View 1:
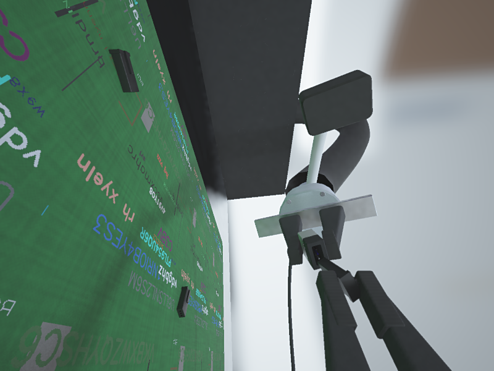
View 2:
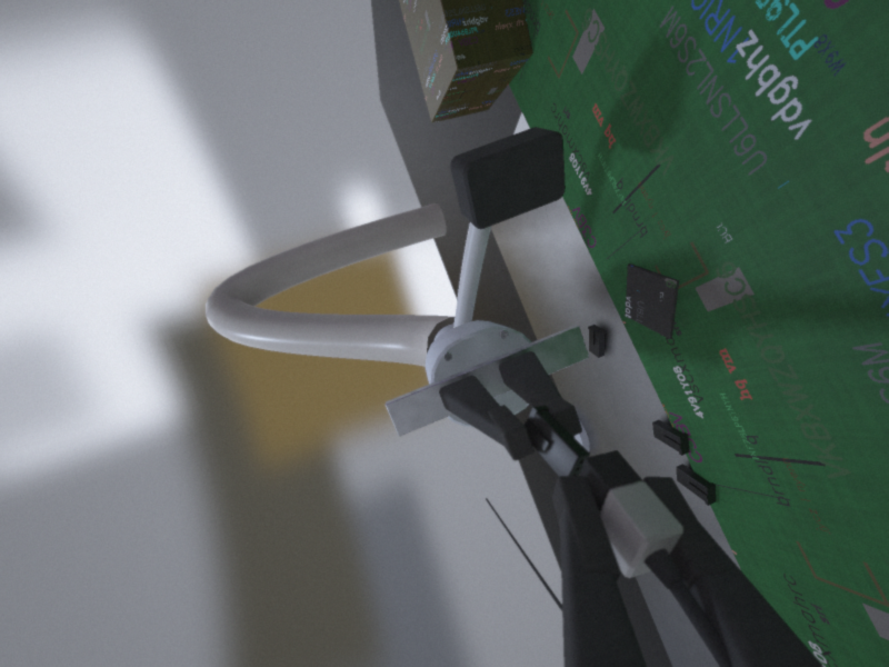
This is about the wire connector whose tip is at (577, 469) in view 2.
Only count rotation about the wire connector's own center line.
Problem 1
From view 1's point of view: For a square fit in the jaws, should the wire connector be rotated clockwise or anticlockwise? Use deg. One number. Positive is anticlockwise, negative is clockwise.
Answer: -30
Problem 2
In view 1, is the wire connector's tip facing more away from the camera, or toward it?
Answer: Away
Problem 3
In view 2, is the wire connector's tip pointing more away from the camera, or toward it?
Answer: Toward
